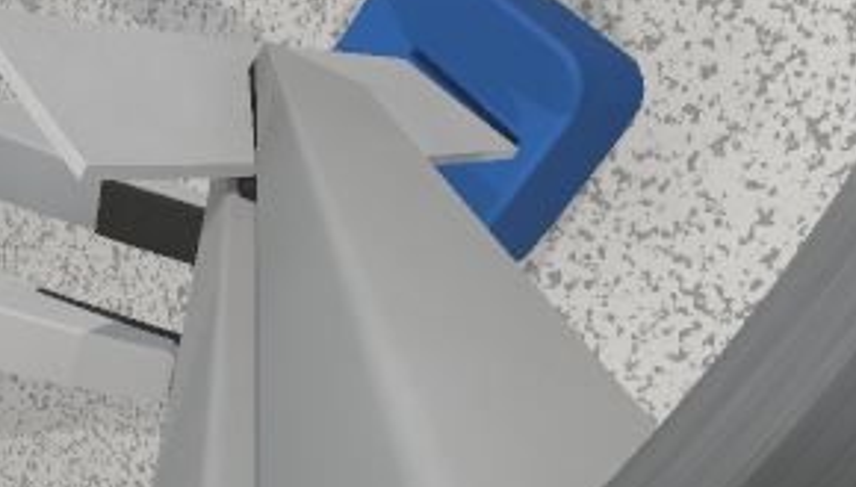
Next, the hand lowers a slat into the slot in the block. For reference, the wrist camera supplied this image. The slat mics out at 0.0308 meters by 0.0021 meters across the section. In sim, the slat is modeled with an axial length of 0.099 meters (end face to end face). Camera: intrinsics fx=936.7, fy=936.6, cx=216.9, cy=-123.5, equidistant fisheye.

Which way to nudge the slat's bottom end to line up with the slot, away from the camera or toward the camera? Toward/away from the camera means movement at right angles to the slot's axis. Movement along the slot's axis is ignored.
away

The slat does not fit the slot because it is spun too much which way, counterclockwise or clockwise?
counterclockwise

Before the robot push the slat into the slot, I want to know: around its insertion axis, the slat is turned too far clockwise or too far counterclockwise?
Too far counterclockwise
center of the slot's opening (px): (463, 96)
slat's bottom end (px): (457, 106)
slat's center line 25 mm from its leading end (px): (386, 105)
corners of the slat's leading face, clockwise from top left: (404, 58), (519, 148), (513, 158), (399, 67)
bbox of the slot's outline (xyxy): [409, 45, 521, 149]
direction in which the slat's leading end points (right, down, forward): [0.69, 0.21, 0.70]
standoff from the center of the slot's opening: 8.4 mm
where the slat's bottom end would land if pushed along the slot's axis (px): (477, 107)
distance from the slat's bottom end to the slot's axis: 3.9 mm
